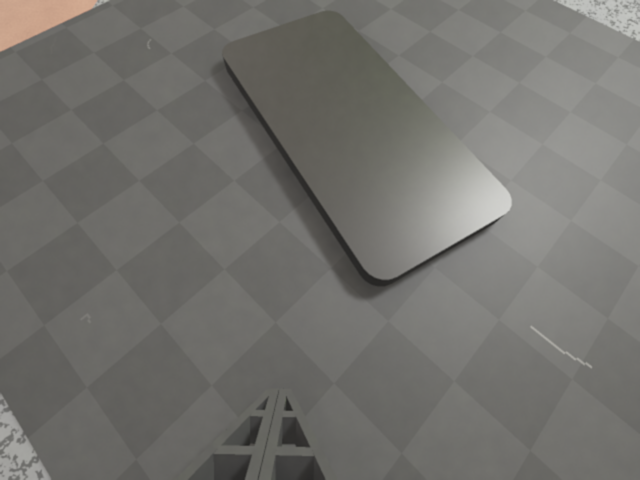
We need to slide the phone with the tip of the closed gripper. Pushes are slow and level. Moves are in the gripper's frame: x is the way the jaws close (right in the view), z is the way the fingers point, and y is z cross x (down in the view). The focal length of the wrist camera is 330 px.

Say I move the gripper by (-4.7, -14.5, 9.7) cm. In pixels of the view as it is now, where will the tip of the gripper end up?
(213, 25)

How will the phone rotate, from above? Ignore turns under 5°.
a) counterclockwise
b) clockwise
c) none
c

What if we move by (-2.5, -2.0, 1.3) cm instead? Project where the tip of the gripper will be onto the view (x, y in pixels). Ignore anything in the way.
(209, 316)

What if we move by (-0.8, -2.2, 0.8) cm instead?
(258, 316)

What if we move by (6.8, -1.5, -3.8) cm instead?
(624, 459)
